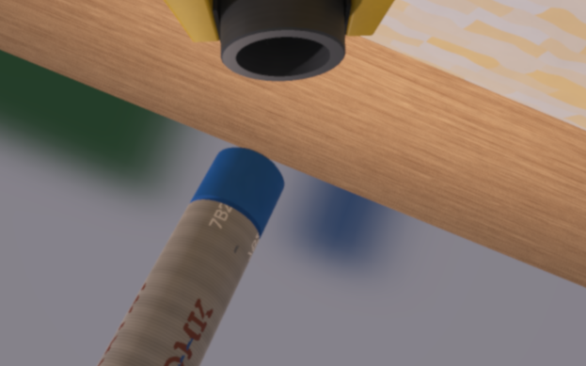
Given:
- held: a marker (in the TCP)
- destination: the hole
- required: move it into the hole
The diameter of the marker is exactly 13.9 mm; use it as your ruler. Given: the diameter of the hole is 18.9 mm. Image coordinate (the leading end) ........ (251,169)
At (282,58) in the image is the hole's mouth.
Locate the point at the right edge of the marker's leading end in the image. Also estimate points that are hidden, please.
(281,178)
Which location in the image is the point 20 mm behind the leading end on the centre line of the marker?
(206,256)
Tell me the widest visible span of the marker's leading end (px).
63
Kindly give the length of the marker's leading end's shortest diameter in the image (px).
35
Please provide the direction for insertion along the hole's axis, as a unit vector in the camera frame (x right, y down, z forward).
[-0.01, -0.97, 0.23]
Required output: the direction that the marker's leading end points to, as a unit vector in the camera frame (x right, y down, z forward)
[0.38, -0.75, 0.54]
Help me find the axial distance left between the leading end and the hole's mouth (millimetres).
24.0
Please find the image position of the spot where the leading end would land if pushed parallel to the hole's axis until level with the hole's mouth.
(250,50)
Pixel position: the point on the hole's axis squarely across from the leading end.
(285,174)
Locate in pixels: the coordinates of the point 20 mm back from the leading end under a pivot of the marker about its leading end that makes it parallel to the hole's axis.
(253,277)
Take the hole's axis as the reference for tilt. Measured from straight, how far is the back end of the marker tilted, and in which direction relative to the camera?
24°, toward the camera
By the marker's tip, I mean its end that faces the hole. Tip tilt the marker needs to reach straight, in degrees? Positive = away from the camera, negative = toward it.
-24°
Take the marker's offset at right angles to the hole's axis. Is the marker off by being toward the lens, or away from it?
Toward the lens, 4.1 mm.
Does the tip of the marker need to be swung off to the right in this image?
No.
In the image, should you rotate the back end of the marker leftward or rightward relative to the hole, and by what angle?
Rightward, 22°
